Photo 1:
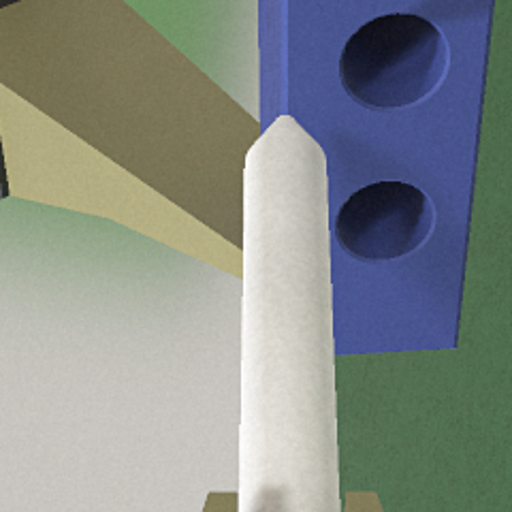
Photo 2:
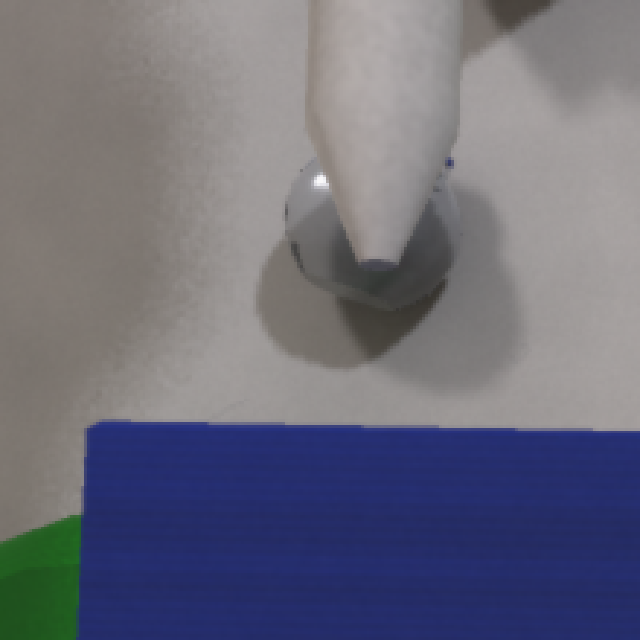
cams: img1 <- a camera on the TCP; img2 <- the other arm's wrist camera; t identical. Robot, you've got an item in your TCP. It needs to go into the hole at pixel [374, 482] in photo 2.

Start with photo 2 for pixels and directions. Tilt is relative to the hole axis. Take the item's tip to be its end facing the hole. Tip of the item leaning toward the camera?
No
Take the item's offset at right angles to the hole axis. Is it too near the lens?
Yes
